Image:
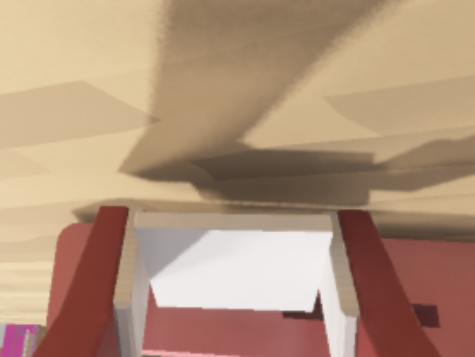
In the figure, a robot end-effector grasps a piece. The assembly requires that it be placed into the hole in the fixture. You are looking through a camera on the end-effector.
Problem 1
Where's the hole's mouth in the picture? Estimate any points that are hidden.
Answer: [359, 311]
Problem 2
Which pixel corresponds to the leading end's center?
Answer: [233, 301]
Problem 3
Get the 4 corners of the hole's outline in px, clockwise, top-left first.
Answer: [281, 295], [436, 305], [440, 328], [282, 318]
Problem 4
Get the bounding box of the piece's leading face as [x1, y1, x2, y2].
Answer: [157, 292, 311, 311]
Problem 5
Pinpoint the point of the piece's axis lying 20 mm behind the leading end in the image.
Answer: [232, 256]
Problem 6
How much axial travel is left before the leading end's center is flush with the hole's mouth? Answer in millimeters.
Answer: Hard to tell when looking along the axis: roughly 0 to 13 mm. A look from the side would help.
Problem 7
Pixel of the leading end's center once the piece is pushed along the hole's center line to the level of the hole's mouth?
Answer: [232, 305]
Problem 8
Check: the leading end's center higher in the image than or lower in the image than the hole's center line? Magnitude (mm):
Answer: 1.0 mm higher
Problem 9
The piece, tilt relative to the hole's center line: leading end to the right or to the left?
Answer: Right
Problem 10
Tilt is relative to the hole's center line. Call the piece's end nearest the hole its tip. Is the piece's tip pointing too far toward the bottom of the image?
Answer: Yes
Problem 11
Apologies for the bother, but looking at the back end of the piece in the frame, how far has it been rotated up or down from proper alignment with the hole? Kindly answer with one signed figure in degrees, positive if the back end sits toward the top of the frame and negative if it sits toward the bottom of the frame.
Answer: +11°
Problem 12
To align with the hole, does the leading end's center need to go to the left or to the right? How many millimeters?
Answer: 20.8 mm right
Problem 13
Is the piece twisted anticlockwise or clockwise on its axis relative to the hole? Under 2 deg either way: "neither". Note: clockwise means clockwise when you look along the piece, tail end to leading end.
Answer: neither
